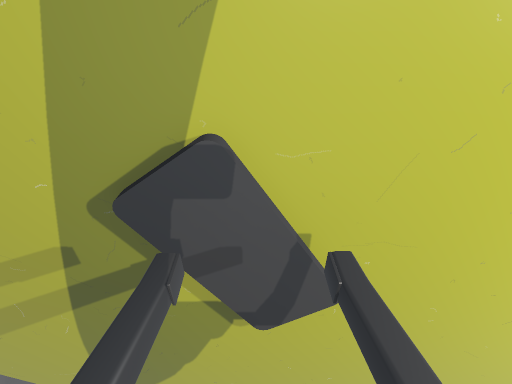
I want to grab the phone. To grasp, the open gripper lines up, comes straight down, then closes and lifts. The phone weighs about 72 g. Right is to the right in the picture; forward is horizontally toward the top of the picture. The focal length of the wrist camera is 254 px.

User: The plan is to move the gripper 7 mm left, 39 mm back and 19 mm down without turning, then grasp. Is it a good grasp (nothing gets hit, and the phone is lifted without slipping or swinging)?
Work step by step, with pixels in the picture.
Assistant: Open fingertips: (188, 282) and (297, 281)
Their height above the table: 14 mm
Way in: clear.
Between the pads: nothing. They close 5 mm short of it.
Answer: No

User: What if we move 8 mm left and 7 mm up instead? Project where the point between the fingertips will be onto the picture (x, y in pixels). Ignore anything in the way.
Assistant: (237, 274)

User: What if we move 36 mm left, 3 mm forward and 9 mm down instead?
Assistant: (180, 245)

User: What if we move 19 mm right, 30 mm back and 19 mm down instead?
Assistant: (286, 271)

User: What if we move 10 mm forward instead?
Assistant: (254, 247)

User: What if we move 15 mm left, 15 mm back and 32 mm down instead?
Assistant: (230, 239)
